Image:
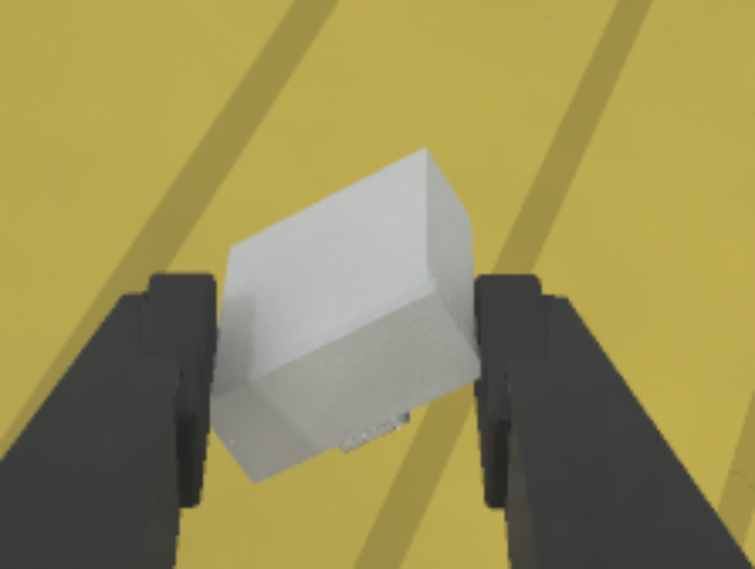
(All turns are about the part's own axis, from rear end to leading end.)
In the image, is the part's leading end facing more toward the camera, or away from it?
away
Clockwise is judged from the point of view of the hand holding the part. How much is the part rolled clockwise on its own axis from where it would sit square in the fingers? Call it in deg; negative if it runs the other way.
-30.9
